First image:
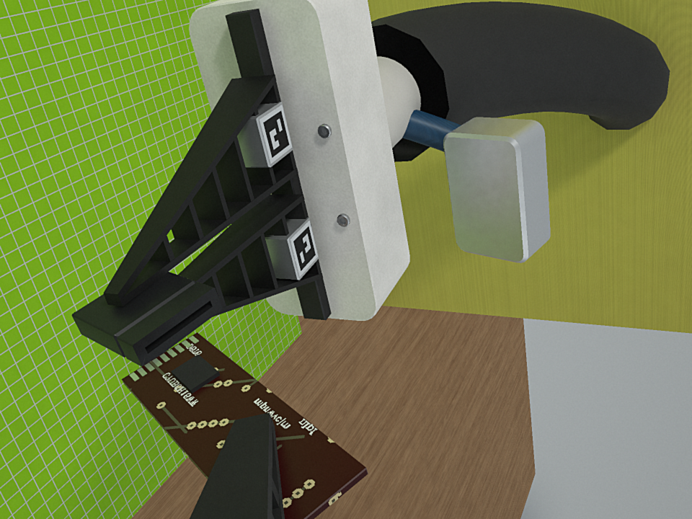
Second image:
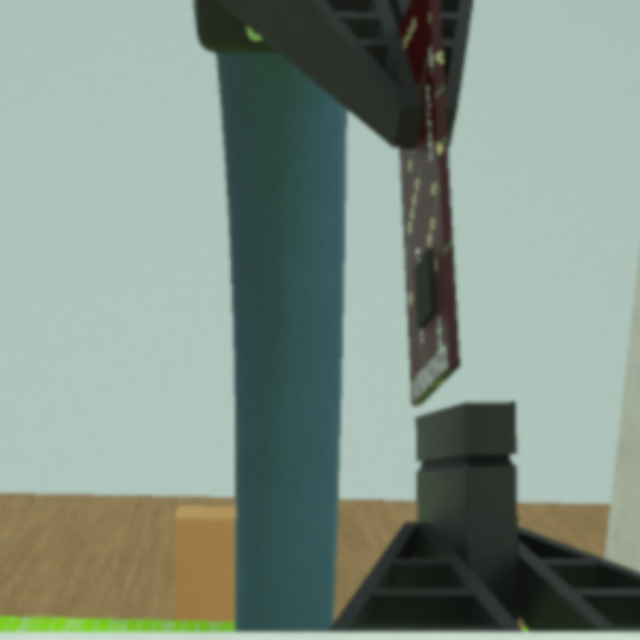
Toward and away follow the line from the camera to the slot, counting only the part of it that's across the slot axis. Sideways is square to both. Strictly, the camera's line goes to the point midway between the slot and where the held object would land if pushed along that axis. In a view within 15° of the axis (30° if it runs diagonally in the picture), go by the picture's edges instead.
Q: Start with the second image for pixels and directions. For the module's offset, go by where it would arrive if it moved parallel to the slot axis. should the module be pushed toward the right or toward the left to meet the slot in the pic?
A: toward the right
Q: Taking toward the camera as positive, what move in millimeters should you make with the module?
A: 8.7 mm
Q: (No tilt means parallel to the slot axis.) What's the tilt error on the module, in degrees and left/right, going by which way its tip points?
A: 2° right
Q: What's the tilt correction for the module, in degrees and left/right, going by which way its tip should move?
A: 2° left
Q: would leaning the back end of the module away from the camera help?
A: no
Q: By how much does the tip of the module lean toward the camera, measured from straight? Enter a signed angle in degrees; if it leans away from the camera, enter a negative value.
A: 11°
